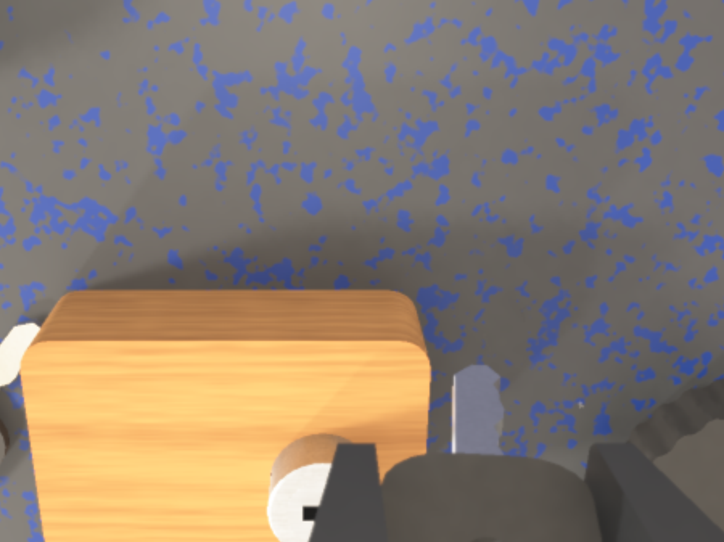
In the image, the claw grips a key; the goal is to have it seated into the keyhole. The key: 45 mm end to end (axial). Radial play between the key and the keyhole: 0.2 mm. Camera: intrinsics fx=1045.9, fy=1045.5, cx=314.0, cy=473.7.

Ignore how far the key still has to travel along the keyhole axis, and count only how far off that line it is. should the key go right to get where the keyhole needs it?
no
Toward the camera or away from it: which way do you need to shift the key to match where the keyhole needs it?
Away
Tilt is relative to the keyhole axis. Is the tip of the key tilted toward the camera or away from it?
toward
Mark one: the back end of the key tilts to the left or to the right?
left
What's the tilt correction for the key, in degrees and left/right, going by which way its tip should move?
7° left
